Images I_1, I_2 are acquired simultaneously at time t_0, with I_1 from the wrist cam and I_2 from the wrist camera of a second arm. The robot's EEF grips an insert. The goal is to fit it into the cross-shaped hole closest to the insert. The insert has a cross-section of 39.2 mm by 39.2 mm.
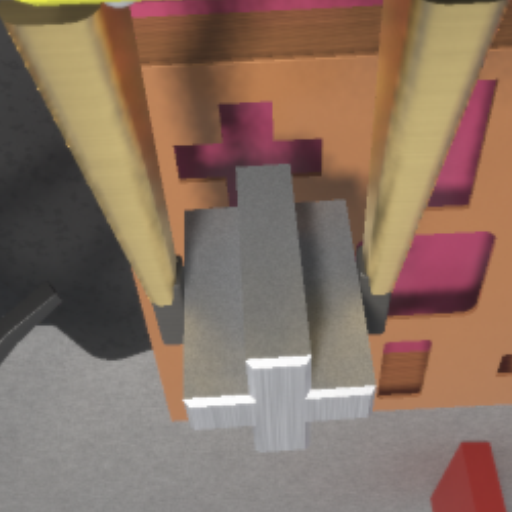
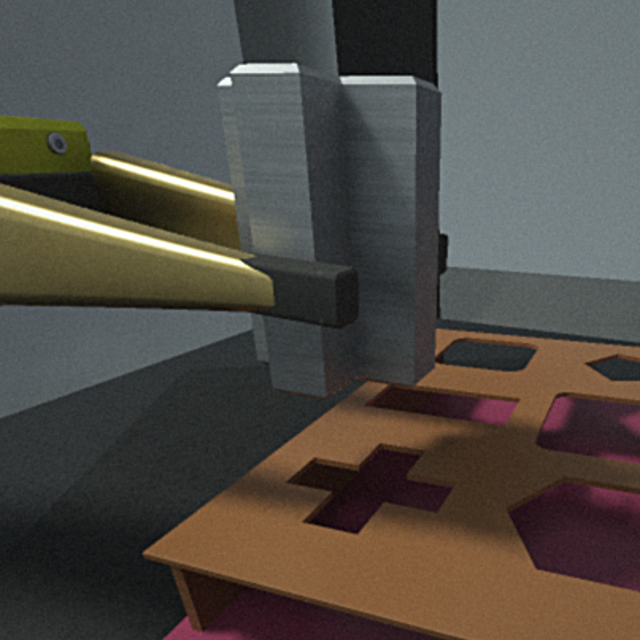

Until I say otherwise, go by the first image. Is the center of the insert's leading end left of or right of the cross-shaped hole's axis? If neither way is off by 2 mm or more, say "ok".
Right
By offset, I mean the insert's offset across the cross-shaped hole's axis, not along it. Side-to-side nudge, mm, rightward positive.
-3.7 mm
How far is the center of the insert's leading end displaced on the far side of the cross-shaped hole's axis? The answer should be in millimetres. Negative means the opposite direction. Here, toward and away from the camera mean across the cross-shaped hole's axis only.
-5.7
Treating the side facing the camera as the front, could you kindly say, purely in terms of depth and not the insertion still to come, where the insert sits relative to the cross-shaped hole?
In front of it
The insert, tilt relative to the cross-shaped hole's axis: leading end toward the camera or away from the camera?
Toward
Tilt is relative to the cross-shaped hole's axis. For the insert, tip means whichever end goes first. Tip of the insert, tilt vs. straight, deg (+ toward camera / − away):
2°
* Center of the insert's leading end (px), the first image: [265, 218]
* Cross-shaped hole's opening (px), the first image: [249, 161]
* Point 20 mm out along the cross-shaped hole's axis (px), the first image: [251, 213]
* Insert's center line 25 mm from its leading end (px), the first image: [272, 299]
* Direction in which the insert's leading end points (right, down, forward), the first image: [-0.06, -0.78, 0.62]
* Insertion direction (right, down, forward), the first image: [-0.04, -0.76, 0.64]
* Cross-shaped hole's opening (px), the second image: [370, 482]
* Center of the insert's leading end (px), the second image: [346, 369]
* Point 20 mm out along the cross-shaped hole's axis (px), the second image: [363, 408]
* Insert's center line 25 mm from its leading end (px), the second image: [339, 253]
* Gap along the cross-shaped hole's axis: 27.6 mm
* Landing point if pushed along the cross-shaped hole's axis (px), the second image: [357, 471]
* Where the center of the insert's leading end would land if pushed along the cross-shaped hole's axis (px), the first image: [262, 145]
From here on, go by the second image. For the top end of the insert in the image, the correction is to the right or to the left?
left
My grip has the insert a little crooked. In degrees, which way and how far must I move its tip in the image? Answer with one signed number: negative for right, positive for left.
-2°
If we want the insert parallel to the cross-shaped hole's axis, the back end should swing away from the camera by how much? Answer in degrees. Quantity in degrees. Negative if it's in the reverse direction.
0
